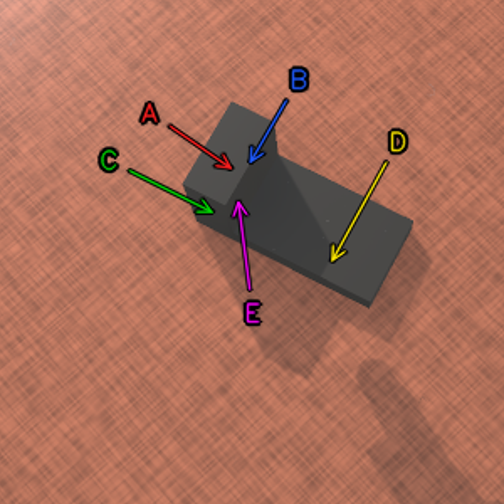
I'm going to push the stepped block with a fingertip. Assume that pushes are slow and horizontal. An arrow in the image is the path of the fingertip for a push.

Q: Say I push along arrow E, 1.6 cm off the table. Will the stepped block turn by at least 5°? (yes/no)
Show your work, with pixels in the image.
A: The push goes from [249, 289] to [238, 202].
In the image, it goes mostly up.
The center of mass is at [275, 200].
The push's line passes left of the center of mass.
Pushing up, left of the center of mass, turns it clockwise.
Answer: yes
